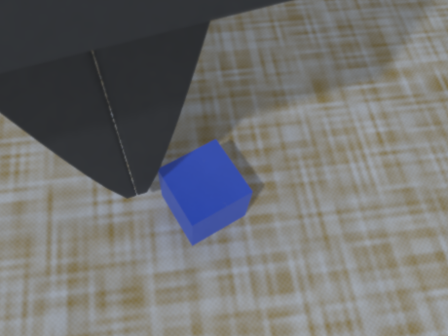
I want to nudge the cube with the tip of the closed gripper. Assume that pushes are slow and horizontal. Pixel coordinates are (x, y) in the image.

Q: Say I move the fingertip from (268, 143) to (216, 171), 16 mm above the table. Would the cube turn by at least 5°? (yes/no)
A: yes
